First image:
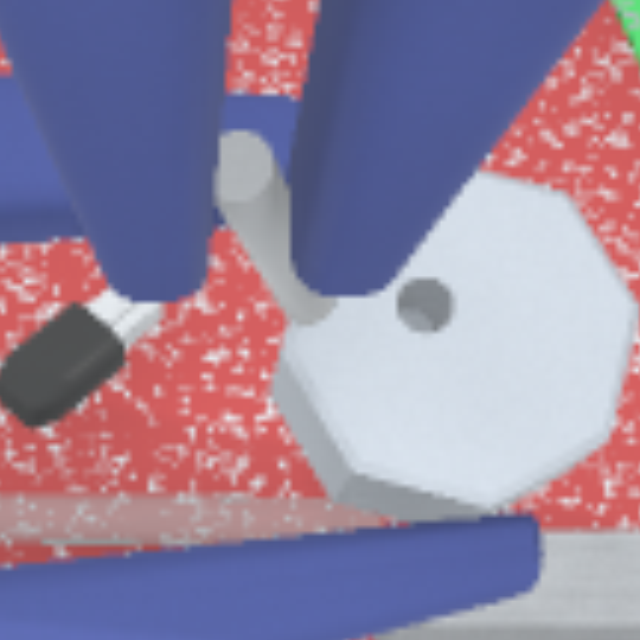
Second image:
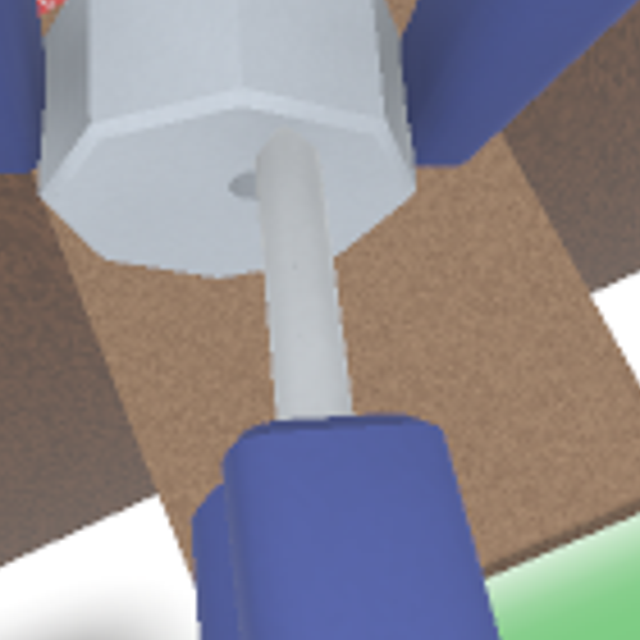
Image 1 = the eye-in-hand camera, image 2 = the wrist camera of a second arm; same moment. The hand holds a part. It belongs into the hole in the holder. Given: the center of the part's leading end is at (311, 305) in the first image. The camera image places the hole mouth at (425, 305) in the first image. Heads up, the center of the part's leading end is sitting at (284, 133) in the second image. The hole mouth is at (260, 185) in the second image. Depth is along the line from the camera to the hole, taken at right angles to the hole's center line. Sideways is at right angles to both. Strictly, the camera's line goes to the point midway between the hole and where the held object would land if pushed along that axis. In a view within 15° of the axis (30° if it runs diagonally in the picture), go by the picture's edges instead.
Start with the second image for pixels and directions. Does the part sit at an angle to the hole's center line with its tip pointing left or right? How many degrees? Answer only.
Left, 1 degree
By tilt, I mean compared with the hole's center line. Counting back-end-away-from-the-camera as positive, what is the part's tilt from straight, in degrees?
-13 degrees
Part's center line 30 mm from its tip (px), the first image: (252, 195)
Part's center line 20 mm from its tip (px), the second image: (308, 360)
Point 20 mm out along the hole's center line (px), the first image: (470, 226)
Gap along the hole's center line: 1.2 mm
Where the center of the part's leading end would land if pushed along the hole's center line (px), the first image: (310, 309)
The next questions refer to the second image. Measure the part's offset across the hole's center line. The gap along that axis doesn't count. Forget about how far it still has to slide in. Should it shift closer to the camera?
No
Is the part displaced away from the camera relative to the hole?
No
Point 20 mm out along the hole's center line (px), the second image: (275, 423)
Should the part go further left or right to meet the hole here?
left
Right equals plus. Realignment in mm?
-2.0 mm
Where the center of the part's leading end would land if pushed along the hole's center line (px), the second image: (283, 119)
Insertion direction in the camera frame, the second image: [-0.02, -0.92, 0.39]
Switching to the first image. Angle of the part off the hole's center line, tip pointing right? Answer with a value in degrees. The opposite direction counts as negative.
11
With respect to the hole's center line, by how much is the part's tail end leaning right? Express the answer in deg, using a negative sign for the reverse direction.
-11
